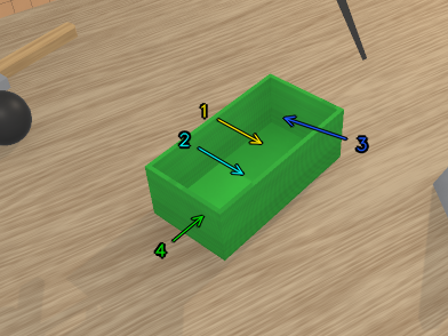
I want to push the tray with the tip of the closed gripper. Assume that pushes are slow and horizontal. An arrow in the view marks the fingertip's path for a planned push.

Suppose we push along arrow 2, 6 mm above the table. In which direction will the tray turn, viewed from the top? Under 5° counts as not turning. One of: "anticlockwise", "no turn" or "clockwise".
no turn
